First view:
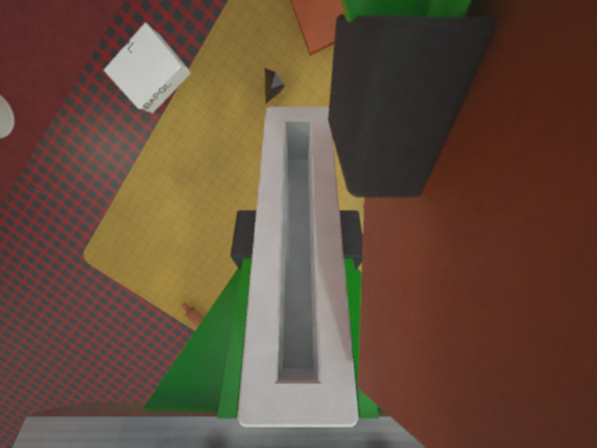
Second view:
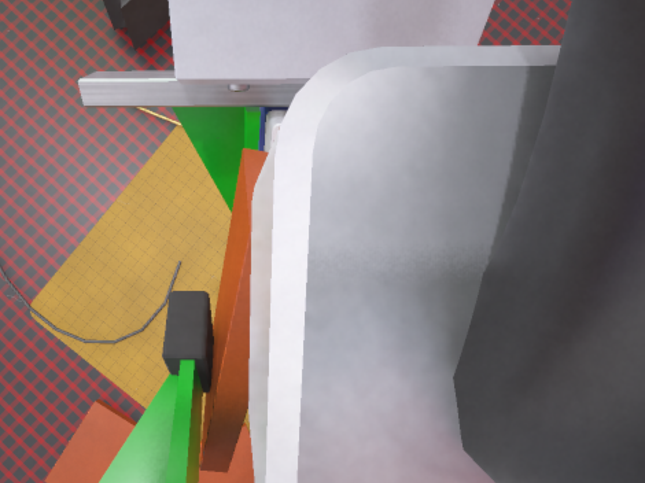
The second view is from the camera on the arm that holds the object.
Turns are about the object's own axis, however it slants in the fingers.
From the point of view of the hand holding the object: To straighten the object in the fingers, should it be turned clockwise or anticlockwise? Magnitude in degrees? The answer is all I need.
9° anticlockwise
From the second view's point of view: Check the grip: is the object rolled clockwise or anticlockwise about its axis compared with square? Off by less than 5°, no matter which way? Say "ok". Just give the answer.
clockwise
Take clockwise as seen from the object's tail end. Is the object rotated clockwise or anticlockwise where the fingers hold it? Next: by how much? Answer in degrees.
9° clockwise
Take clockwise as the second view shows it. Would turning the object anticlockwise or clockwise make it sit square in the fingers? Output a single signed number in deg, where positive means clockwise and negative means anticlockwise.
-9
